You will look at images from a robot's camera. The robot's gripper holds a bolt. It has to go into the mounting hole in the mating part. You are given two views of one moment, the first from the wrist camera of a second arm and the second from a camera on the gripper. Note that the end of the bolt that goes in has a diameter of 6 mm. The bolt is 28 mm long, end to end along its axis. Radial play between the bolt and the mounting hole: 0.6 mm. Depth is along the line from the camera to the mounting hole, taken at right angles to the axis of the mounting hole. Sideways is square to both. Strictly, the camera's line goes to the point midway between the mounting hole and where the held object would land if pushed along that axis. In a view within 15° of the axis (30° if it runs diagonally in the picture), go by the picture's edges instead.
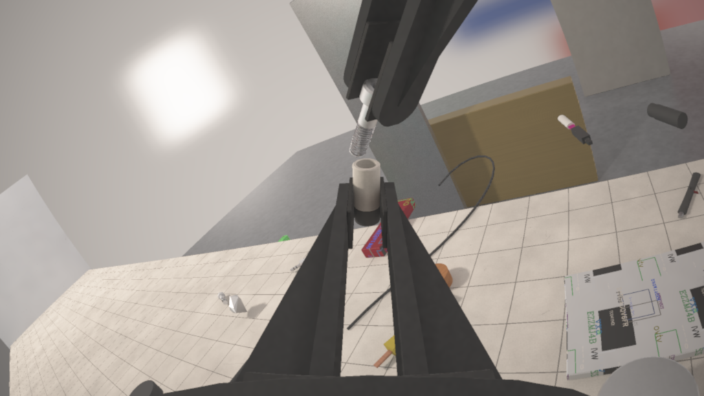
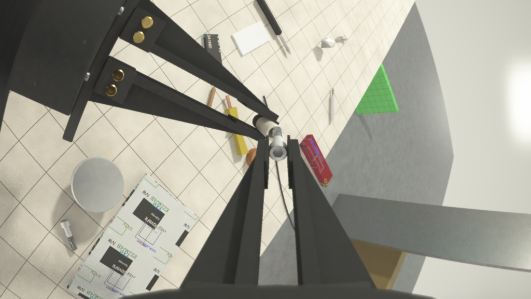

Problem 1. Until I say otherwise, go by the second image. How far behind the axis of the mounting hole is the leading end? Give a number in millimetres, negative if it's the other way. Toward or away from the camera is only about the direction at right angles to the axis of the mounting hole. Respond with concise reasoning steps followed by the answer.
The second image: leading end at (278, 130), mounting hole at (273, 133)
The first image: leading end at (357, 151), mounting hole at (366, 163)
Let g be the gap along the axis, d the offset away from the second image's camera, and s the offset downward in the second image
s ≈ -2.6 mm
In the second image it looks 0.9 mm out along the axis: 0.54 g + 0.84 d + 0.01 s = 0.9
In the first image it looks 4.3 mm out along the axis: 0.9 g + 0.44 d - 0.07 s = 4.3
Solving: g = 5.9 mm, d = -2.7 mm
=> -2.7

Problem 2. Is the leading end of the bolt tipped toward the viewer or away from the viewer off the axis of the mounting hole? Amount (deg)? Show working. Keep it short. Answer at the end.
Leading end at (278, 130)
20 mm back along its center line: (278, 145)
If it were straight, that would be at (294, 143)
The difference has a component of 9.2 px toward the viewer
At about 1.59 px/mm, that's 9.2 / 1.59 = 5.8 mm
Its back end leans asin(5.8 / 20) = 17° that way, so its leading end points away from the viewer
=> 17° away

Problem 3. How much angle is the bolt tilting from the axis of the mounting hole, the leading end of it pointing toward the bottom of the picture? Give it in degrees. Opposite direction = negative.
-18
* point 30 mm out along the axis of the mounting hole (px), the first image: (364, 81)
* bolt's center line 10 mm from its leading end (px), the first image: (364, 130)
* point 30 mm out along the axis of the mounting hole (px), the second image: (298, 153)
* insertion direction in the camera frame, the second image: [-0.39, -0.39, 0.84]
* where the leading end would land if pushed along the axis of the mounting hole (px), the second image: (273, 127)
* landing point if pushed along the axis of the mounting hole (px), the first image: (357, 166)

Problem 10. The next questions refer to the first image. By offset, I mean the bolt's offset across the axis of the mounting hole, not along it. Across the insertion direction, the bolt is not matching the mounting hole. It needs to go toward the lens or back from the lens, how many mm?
Back from the lens, 2.2 mm.

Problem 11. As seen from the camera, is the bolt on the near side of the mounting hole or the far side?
near

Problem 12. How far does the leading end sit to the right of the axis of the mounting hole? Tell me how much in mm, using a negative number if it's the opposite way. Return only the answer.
-3.0

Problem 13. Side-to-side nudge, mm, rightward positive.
3.0 mm
